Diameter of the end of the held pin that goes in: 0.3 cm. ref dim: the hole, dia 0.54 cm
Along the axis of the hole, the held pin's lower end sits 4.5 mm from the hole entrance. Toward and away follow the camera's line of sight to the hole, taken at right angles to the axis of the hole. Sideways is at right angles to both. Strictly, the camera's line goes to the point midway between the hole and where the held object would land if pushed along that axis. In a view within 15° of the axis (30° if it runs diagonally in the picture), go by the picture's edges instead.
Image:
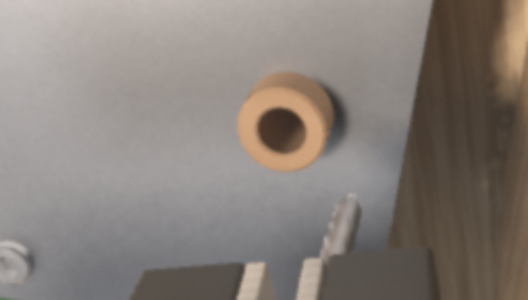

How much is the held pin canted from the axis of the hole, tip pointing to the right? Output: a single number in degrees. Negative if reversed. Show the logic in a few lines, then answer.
Tip at (352, 195)
10 mm back along its center line: (341, 234)
If it were straight, that would be at (341, 234)
The difference has a component of 0.0 px to the right
At about 10.0 px/mm, that's 0.0 / 10.0 = 0.0 mm
Its back end leans asin(0.0 / 10) = 0° that way
So: 0
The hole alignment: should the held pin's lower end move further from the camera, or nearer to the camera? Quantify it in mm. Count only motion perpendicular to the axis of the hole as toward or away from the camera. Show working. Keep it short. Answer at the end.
Tip at (352, 195), hole at (281, 131)
Gap along the axis ≈ 4.5 mm
Pushed straight in, it lands at (357, 179)
Its miss has a component of 15.8 px further from the camera
Scale that way ≈ 8.29 px/mm
Offset = 15.8 / 8.29 = 1.9 mm
So: nearer, 1.9 mm
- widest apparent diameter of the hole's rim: 51 px
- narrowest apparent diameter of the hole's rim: 45 px
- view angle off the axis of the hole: 23°
